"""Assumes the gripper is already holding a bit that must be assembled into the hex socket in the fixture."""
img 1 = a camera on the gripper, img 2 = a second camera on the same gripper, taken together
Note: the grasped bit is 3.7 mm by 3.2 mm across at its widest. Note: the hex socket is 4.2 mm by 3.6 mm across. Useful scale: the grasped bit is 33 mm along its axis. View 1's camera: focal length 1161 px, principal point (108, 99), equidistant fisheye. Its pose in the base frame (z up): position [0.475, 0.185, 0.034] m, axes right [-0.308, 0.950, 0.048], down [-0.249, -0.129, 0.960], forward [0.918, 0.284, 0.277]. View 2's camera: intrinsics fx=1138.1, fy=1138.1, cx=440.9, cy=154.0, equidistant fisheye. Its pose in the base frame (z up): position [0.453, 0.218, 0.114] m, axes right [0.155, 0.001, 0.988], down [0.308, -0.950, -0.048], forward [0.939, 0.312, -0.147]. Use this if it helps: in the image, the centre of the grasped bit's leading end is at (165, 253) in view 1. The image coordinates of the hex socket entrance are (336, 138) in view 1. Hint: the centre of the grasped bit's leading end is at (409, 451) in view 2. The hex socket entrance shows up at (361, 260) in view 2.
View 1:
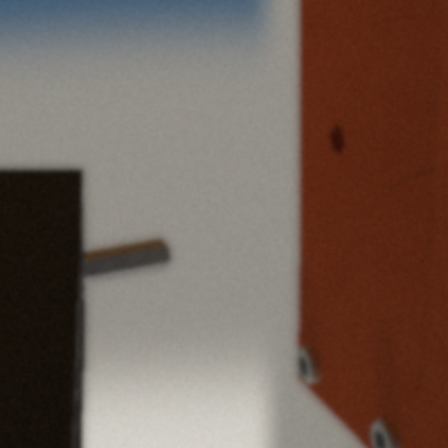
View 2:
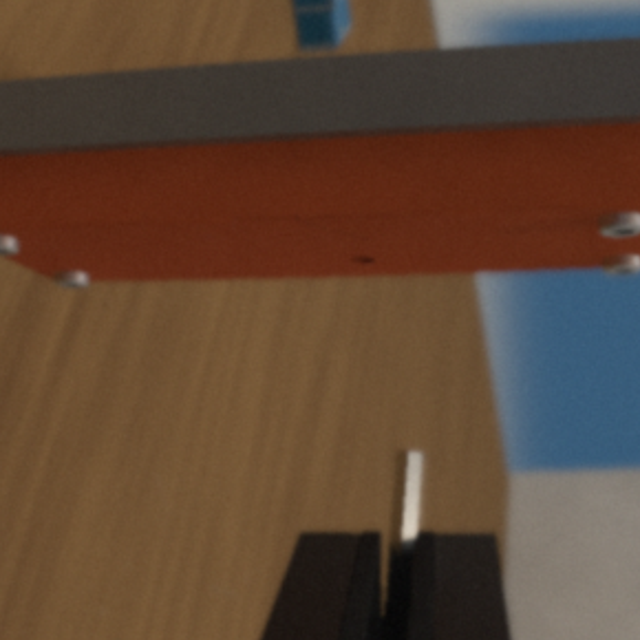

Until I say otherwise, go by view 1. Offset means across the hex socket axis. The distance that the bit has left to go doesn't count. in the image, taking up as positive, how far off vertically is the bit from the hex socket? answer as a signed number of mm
-10.0 mm
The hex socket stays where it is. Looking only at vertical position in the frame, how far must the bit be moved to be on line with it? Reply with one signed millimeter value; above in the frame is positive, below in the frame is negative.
+10.0 mm
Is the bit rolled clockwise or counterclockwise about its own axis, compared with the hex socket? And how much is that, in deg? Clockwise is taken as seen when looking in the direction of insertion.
Can't tell exactly from this view: somewhere between 31° clockwise and 0°. A closer look or another angle would help.
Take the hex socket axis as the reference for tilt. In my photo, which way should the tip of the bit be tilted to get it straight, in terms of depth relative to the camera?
Toward the camera
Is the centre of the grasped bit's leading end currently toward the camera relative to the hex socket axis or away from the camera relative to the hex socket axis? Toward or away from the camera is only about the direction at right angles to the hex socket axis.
Toward
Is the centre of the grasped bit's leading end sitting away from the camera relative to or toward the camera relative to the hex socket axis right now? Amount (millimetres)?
Toward, 3.1 mm
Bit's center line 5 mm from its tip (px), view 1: (125, 260)
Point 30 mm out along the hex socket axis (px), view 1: (109, 174)
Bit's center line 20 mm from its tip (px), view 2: (397, 614)
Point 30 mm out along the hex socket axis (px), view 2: (357, 486)
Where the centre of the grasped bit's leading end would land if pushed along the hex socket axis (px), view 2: (410, 246)
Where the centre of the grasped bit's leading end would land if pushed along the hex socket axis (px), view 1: (362, 216)
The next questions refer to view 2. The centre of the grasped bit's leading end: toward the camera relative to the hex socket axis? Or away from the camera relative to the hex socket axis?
Toward
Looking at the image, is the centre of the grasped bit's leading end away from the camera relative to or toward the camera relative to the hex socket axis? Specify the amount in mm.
Toward, 8.3 mm
